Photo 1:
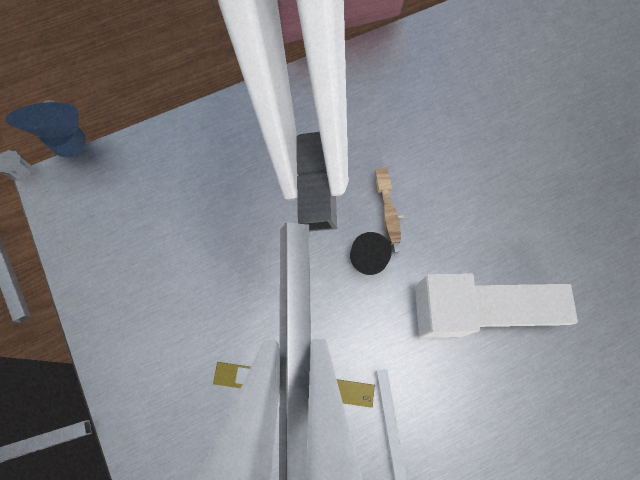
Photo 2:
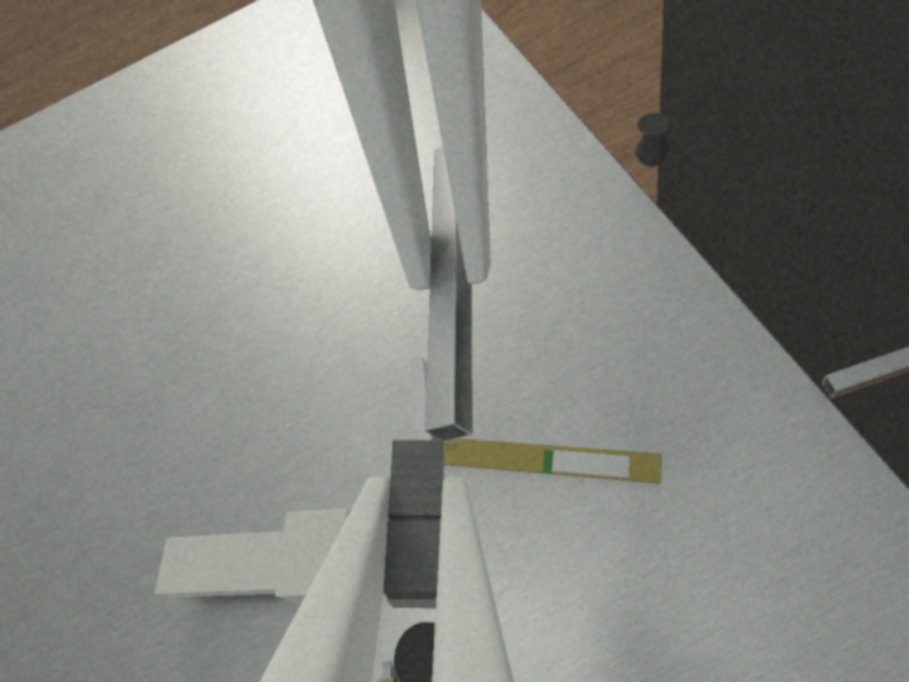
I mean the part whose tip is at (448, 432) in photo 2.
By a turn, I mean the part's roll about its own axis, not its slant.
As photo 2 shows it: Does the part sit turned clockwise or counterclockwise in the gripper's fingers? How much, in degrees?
21 degrees counterclockwise

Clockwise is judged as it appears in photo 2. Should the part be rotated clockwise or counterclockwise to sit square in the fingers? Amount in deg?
21 degrees clockwise
